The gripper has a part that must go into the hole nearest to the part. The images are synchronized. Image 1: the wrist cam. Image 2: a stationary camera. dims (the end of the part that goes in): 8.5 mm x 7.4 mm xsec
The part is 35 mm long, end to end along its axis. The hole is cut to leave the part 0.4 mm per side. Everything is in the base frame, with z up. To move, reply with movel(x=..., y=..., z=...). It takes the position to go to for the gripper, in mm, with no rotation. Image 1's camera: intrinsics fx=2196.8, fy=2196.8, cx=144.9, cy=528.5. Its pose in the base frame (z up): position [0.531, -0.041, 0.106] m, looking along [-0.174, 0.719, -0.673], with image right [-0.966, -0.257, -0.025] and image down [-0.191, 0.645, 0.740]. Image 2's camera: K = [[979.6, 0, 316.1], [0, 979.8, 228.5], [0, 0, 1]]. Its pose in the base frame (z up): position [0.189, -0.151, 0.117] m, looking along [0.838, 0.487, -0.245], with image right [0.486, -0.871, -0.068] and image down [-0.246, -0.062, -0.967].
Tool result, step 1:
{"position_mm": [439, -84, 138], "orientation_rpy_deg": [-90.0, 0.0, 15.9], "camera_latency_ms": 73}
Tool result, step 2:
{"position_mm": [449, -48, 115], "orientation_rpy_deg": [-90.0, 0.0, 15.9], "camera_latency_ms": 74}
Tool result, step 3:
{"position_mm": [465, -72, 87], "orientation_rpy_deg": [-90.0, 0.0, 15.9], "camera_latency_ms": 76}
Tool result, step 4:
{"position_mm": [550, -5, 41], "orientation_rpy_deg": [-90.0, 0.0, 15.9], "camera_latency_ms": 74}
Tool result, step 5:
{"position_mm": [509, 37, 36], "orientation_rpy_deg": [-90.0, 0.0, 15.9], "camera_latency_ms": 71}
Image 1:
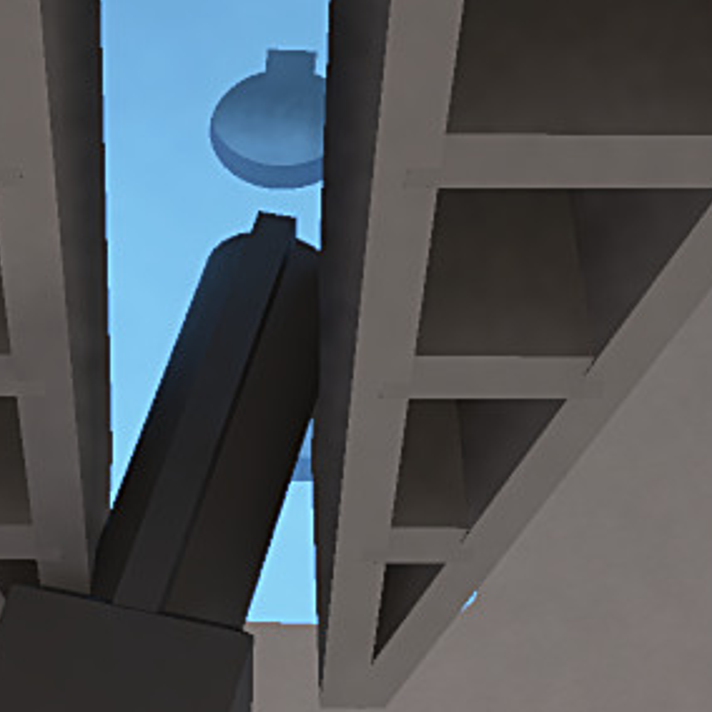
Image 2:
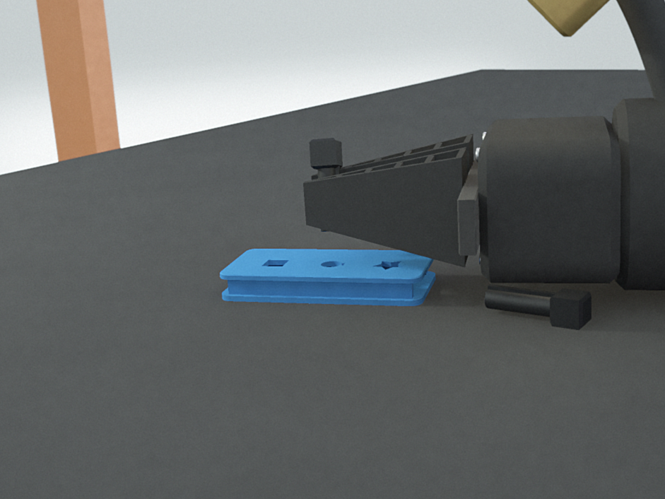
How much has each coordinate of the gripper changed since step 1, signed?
[70, 121, -102]

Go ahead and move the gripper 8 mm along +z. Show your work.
Now at [509, 37, 36]
Move by [0, 0, 8]
x: 509 + 0 = 509
y: 37 + 0 = 37
z: 36 + 8 = 44
Answer: movel(x=509, y=37, z=44)
